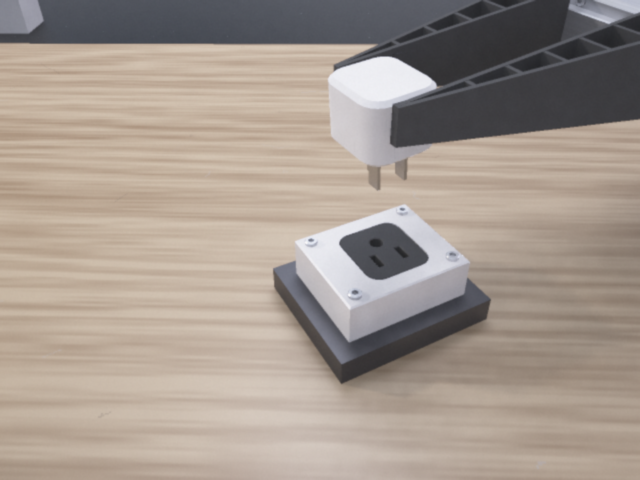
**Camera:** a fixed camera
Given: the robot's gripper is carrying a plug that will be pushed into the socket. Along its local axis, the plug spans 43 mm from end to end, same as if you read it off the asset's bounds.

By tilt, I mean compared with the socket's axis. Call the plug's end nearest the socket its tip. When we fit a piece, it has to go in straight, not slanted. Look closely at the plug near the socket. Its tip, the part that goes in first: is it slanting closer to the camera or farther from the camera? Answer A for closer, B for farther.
B
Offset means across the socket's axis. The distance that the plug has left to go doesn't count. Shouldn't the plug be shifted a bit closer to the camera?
Yes
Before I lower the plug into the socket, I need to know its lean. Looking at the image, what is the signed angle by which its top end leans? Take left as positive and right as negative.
3°
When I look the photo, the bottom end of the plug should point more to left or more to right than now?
left
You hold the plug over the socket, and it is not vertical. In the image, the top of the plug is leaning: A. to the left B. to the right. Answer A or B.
A
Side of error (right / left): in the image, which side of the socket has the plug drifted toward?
Left
